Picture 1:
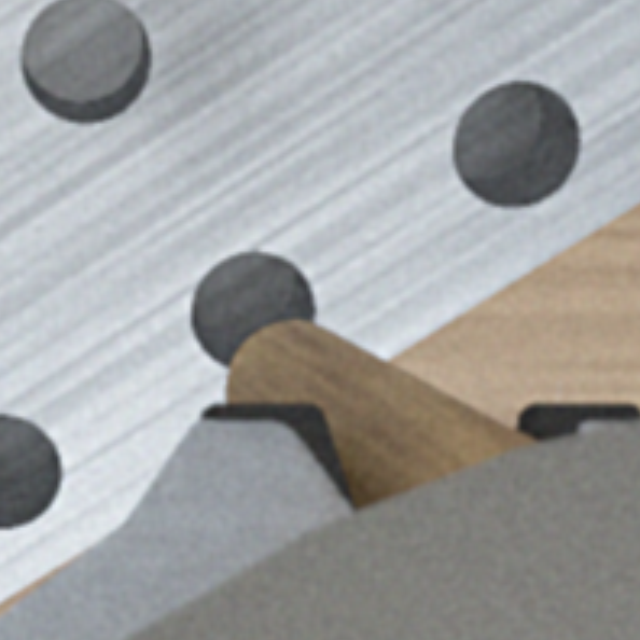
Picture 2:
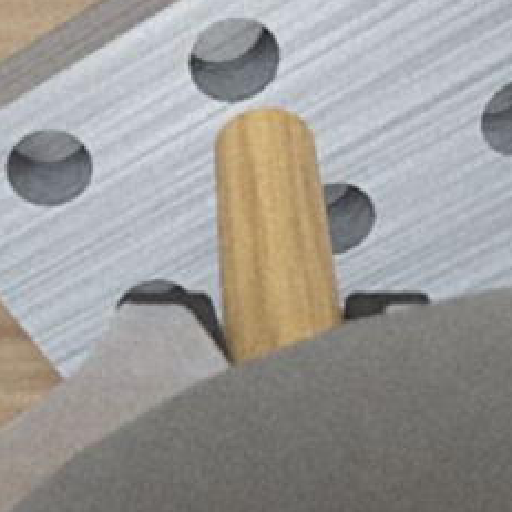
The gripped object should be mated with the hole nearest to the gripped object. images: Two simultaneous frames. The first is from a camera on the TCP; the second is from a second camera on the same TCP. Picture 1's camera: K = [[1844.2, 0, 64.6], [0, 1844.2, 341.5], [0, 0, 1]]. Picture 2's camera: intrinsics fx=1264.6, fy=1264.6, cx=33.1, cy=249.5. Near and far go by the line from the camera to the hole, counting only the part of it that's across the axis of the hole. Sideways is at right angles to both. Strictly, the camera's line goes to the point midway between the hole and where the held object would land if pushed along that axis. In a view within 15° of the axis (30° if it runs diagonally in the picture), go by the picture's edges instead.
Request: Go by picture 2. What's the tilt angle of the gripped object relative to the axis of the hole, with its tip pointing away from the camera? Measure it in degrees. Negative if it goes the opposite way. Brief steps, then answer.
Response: Tip at x=263, y=142
30 mm back along its center line: x=281, y=322
If it were straight, that would be at x=316, y=288
The difference has a component of 22.9 px away from the camera
At about 8.74 px/mm, that's 22.9 / 8.74 = 2.6 mm
Its rear end leans asin(2.6 / 30) = 5° that way, so its tip points toward the camera
=> -5
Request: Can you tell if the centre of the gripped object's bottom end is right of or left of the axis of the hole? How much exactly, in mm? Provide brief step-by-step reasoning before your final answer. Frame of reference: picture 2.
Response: Tip at x=263, y=142, hole at x=234, y=60
Gap along the axis ≈ 23.2 mm
Pushed straight in, it lands at x=233, y=61
Its miss has a component of 1.2 px left
Scale that way ≈ 7.96 px/mm
Offset = 1.2 / 7.96 = 0.2 mm
=> left, 0.2 mm
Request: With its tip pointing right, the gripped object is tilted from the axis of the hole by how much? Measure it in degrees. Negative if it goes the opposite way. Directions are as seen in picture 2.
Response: 8
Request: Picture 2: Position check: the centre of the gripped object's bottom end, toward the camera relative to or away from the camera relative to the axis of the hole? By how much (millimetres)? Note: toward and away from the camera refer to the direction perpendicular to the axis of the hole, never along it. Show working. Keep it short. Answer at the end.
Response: Picture 2: tip at x=263, y=142, hole at x=234, y=60
Picture 1: tip at x=289, y=386, hole at x=253, y=312
Let g be the gap along the axis, d the offset away from picture 2's camera, and s the offset to the right in picture 2
s ≈ -0.1 mm
In picture 2 it looks 9.8 mm out along the axis: 0.42 g + 0.91 d = 9.8
In picture 1 it looks 6.7 mm out along the axis: 0.29 g - 0.96 d - 0.04 s = 6.7
Solving: g = 23.2 mm, d = 0.0 mm
=> 0.0 mm
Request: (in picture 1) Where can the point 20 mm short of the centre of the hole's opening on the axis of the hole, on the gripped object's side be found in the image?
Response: x=282, y=376
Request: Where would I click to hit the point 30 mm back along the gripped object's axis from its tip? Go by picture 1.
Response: x=398, y=464
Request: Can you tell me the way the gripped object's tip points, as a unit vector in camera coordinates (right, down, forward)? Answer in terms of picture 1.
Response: [-0.12, -0.15, 0.98]
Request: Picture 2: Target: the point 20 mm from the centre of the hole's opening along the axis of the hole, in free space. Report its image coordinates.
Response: x=259, y=129
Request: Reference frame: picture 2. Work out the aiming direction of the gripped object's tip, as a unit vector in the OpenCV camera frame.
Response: [0.08, -0.63, 0.77]
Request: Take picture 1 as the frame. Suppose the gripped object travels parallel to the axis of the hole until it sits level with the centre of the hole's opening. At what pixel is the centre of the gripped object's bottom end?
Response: x=254, y=311
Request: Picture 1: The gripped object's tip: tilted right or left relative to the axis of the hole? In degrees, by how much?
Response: left, 8°
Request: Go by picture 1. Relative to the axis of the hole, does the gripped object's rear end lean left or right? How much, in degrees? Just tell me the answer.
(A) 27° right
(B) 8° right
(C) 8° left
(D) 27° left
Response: B
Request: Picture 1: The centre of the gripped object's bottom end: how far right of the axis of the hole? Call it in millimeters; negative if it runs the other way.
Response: 0.2
